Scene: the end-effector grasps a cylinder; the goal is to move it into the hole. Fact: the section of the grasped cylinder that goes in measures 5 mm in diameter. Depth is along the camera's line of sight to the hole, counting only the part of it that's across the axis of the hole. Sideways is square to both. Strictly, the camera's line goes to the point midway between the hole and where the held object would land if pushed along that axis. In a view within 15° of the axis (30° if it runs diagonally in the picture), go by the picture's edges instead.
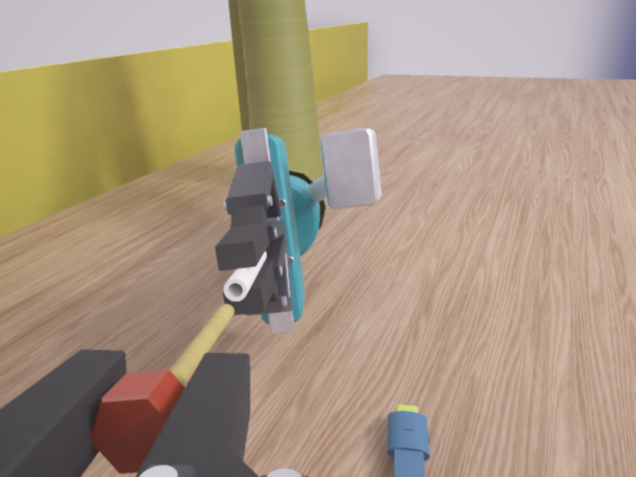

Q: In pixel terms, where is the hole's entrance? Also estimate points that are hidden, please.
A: (235, 290)
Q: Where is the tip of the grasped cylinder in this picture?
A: (226, 311)
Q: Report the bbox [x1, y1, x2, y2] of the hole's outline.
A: [228, 282, 242, 297]
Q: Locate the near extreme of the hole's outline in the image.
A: (239, 284)
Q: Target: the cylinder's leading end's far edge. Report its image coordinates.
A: (222, 317)
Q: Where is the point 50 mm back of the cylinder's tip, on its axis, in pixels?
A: (164, 394)
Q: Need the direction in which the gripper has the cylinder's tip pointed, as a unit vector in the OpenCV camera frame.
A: [0.07, -0.20, 0.98]
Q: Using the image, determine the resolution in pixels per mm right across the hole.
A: 2.9
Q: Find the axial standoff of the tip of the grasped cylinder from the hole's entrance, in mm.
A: 14 mm
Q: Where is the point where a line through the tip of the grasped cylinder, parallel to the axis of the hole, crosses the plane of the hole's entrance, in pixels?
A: (234, 298)
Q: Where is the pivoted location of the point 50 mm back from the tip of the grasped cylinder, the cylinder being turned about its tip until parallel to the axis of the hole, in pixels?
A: (176, 394)
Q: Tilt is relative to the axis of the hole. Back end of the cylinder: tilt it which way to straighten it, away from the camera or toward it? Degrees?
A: Toward the camera, 2°
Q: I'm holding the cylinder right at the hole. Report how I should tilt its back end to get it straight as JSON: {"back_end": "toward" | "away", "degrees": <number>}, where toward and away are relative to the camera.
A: {"back_end": "toward", "degrees": 2}
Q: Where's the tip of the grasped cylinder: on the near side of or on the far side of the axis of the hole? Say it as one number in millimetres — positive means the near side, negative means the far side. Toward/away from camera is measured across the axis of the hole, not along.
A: -3
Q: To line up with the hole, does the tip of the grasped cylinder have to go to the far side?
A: no
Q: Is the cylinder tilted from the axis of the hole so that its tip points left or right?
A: right
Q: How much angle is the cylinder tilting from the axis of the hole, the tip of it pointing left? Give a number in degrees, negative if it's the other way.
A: -2
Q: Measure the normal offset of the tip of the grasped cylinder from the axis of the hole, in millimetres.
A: 3 mm
